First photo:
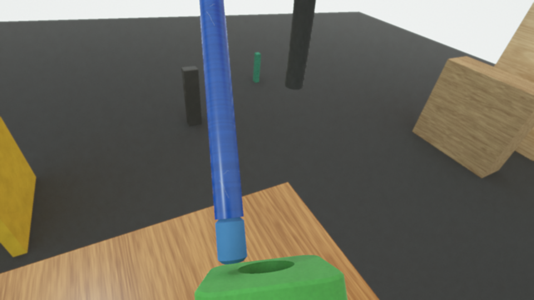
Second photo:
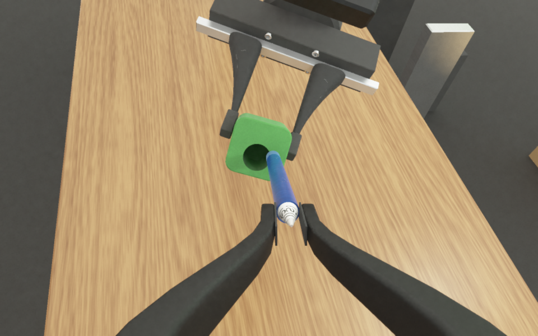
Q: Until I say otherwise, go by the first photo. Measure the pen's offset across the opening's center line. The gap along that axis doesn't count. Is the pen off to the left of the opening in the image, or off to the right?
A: It's off to the left.

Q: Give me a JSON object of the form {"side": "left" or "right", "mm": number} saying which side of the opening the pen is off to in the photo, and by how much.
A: {"side": "left", "mm": 9}

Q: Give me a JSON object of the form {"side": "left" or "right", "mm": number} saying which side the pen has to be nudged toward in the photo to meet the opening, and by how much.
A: {"side": "right", "mm": 9}

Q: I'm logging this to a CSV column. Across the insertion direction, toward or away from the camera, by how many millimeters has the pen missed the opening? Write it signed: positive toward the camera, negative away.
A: 3
